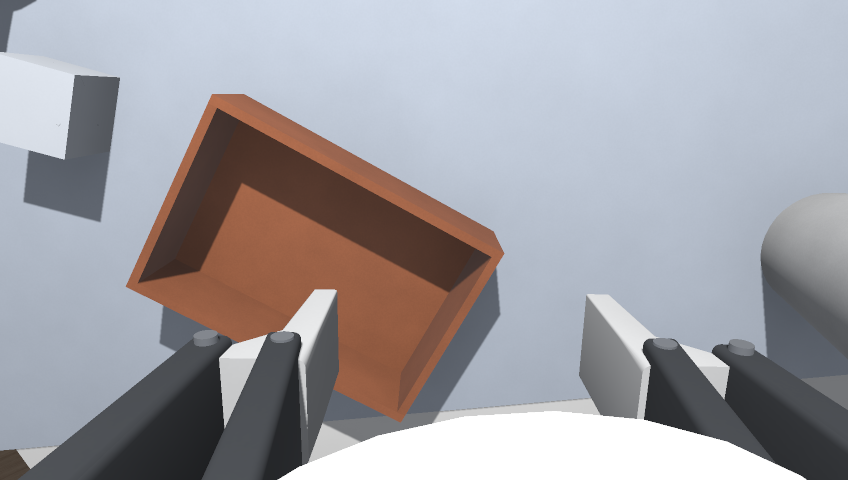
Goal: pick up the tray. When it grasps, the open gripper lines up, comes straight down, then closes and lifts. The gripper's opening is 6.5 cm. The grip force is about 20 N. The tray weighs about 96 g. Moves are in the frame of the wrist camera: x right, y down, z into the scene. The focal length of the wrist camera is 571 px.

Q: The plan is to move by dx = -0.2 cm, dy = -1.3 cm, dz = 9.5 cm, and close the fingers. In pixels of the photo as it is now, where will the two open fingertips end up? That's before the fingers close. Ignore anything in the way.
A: (365, 266) and (516, 269)

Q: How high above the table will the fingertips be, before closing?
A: 4.2 cm

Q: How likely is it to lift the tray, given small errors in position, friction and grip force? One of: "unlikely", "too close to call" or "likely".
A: too close to call

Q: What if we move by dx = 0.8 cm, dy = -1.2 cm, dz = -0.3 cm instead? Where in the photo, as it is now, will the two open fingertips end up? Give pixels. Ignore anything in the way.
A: (368, 288) and (617, 292)

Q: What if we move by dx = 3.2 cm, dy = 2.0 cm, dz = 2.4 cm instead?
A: (452, 382) and (663, 386)

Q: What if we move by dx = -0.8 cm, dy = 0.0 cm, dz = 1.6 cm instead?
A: (319, 322) and (540, 326)

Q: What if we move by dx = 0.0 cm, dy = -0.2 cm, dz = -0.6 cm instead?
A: (334, 328) and (588, 332)
